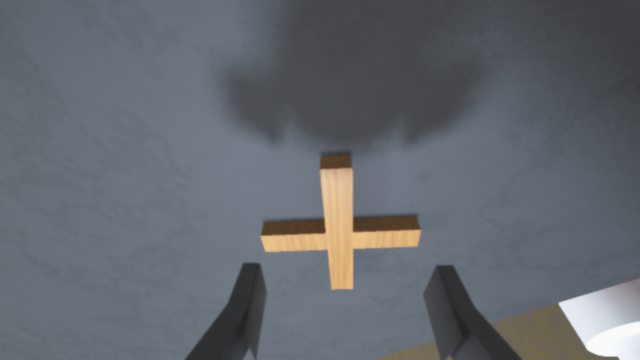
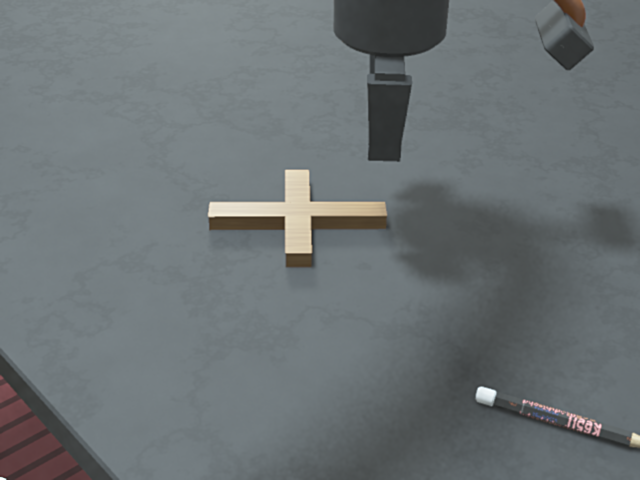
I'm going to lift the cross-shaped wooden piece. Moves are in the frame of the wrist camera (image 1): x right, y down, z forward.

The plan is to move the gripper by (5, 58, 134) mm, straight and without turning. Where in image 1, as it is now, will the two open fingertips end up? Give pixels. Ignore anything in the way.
(299, 291) and (377, 292)

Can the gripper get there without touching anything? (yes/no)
yes

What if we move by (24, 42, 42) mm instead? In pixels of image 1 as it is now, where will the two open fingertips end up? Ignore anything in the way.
(321, 328) and (443, 330)

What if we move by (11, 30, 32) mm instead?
(297, 314) and (427, 315)
